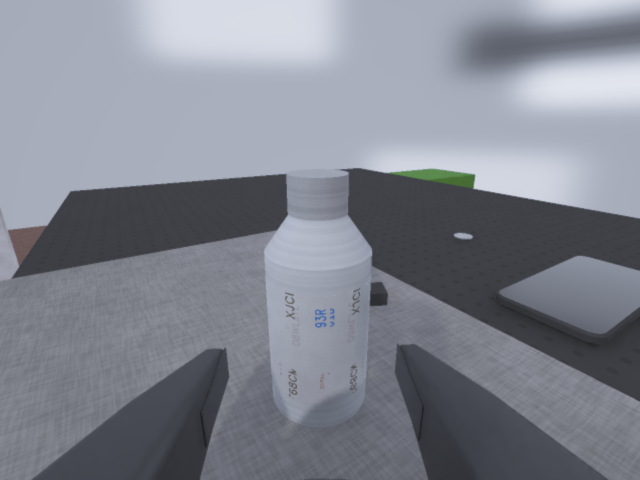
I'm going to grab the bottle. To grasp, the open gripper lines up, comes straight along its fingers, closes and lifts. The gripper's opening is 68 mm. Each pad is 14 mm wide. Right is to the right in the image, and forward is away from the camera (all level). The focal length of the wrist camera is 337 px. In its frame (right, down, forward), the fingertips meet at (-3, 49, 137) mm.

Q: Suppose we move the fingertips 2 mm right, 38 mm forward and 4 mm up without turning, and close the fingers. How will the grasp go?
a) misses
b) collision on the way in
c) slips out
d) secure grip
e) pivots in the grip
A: d

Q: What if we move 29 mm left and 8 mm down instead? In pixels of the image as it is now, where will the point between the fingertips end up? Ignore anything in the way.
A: (243, 375)

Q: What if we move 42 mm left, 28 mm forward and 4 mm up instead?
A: (225, 313)

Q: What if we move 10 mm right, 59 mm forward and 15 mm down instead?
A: (332, 314)

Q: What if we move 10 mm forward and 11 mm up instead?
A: (312, 323)

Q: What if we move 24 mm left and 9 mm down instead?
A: (254, 378)

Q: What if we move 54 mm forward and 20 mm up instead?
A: (314, 262)

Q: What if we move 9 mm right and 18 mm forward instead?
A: (332, 333)
